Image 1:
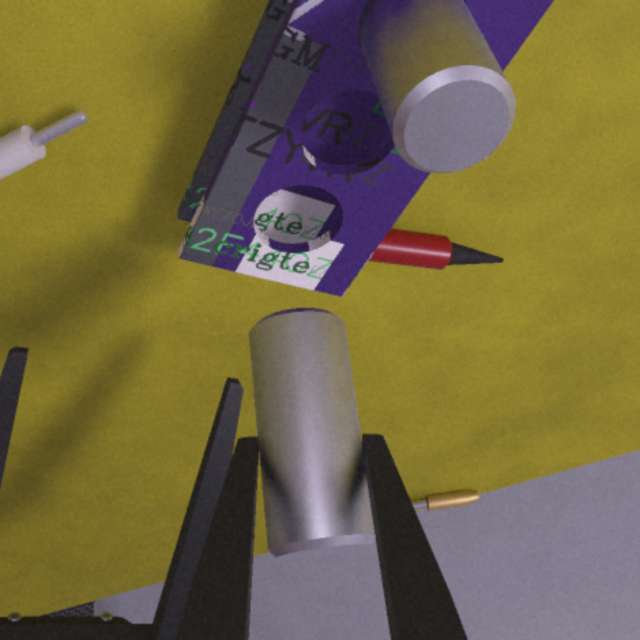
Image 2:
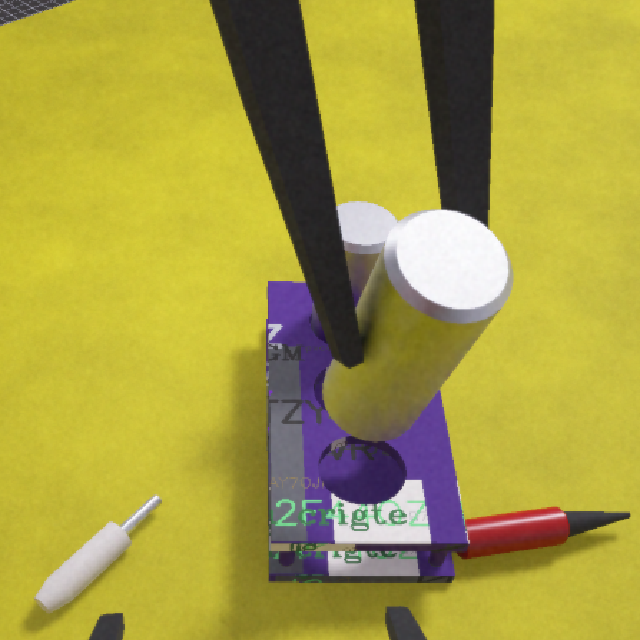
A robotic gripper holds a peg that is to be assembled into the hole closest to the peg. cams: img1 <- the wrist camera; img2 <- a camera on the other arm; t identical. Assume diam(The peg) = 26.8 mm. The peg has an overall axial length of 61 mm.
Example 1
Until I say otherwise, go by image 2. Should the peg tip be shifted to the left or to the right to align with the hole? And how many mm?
1.9 mm right
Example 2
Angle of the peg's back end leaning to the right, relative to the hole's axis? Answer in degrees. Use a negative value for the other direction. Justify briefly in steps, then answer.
Leading end at (369, 399)
50 mm back along its center line: (433, 291)
If it were straight, that would be at (399, 241)
The difference has a component of 42.2 px to the right
At about 4.73 px/mm, that's 42.2 / 4.73 = 8.9 mm
Its back end leans asin(8.9 / 50) = 10° that way, so its leading end points to the left
So: +10
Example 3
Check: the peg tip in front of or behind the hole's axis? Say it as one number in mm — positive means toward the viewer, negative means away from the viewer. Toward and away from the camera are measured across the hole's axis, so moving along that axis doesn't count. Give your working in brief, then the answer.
Image 2: leading end at (369, 399), hole at (362, 469)
Image 1: leading end at (296, 324), hole at (298, 220)
Let g be the gap along the axis, d the offset away from image 2's camera, and s the offset to the right in image 2
s ≈ -1.9 mm
In image 2 it looks 18.8 mm out along the axis: 0.62 g + 0.79 d = 18.8
In image 1 it looks 28.0 mm out along the axis: 0.68 g - 0.51 d + 0.53 s = 28.0
Solving: g = 38.1 mm, d = -6.1 mm
So: +6.1
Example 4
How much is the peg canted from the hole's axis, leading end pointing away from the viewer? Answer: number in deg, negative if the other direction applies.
+14
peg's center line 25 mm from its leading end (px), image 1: (306, 411)
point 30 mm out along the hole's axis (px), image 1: (311, 292)
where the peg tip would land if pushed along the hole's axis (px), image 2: (353, 483)
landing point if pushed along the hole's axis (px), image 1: (281, 230)
